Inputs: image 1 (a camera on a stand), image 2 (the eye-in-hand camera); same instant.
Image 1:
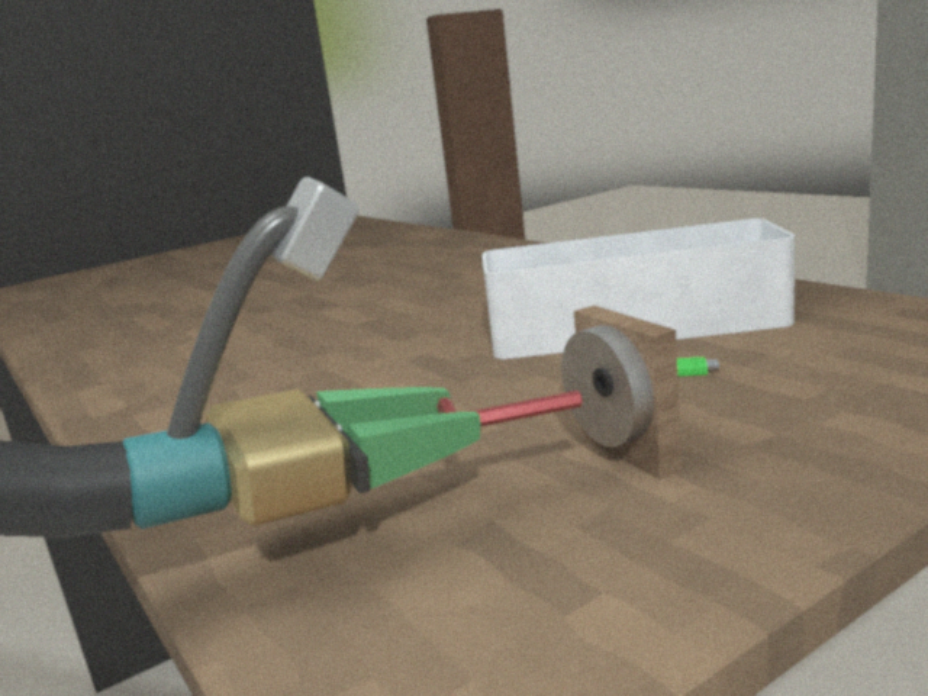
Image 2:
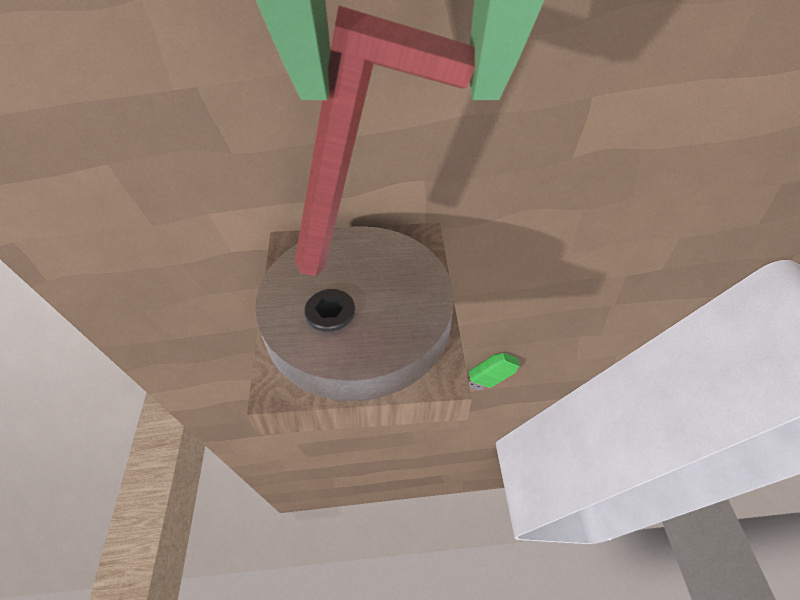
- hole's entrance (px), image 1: (601, 382)
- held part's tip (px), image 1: (580, 398)
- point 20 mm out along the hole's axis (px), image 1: (572, 392)
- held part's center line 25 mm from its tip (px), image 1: (538, 406)
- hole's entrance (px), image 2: (329, 307)
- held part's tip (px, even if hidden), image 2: (309, 266)
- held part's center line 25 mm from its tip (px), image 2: (321, 208)
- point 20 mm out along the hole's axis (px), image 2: (322, 269)
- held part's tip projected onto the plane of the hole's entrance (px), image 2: (317, 301)
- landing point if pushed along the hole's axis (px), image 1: (605, 389)
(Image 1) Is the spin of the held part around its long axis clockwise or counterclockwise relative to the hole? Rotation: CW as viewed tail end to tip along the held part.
clockwise
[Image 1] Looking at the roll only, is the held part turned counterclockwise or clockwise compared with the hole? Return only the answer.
clockwise
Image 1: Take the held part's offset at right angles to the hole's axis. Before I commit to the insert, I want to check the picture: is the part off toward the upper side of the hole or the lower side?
It's off toward the lower side in the picture.
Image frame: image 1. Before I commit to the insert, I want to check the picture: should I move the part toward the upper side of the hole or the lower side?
Move it toward the upper side in the picture.
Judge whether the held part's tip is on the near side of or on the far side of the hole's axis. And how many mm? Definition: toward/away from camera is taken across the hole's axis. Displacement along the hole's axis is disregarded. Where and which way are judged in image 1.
2.6 mm to the near side
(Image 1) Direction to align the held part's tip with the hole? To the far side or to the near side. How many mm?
2.6 mm to the far side
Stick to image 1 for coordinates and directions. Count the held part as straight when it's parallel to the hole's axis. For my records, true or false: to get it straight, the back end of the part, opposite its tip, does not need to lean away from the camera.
True
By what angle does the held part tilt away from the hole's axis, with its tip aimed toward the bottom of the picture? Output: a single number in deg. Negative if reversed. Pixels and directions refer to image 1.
7
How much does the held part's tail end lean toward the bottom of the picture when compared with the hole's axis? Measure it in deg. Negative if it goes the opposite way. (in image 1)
-7
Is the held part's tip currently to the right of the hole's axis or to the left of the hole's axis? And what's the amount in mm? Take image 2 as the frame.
3.8 mm left
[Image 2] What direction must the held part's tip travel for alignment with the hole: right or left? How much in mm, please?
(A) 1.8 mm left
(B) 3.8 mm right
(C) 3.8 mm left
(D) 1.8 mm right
B
